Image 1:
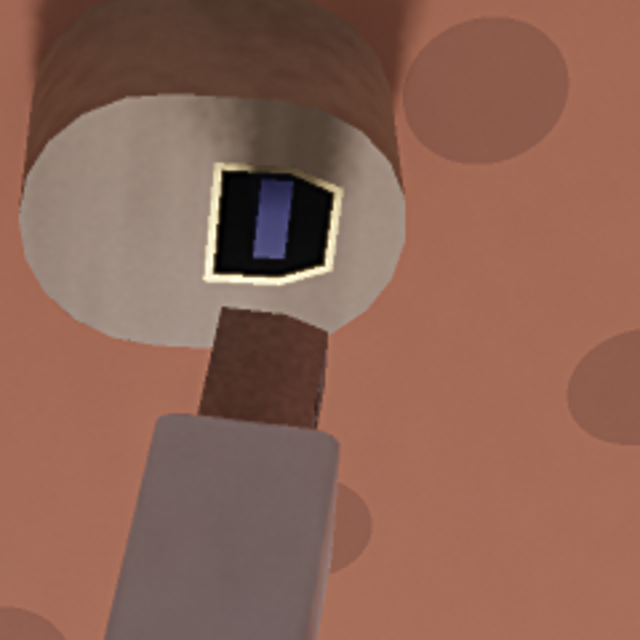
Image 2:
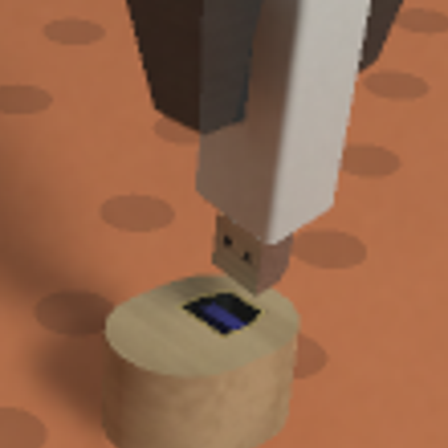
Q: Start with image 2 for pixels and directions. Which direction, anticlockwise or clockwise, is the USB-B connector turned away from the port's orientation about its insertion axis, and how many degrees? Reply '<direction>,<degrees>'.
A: anticlockwise,4
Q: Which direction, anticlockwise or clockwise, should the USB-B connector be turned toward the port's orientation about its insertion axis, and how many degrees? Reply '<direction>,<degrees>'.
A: clockwise,4
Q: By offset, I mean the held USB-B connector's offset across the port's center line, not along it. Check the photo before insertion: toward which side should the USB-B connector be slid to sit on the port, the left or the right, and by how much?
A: The left, 3 mm
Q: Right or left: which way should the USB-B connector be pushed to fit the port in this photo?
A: It should be pushed to the left.
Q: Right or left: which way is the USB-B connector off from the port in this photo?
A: It's off to the right.
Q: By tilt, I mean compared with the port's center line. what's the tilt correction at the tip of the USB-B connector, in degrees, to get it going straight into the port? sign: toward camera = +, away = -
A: +14°
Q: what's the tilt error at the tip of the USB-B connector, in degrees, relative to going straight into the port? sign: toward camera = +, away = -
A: -14°
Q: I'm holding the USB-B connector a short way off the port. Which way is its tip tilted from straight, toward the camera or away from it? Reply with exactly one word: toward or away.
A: away
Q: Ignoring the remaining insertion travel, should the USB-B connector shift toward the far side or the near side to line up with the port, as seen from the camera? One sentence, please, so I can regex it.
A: It should shift toward the far side.
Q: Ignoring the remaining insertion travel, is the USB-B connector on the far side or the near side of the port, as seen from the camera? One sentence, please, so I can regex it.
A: It is on the near side.
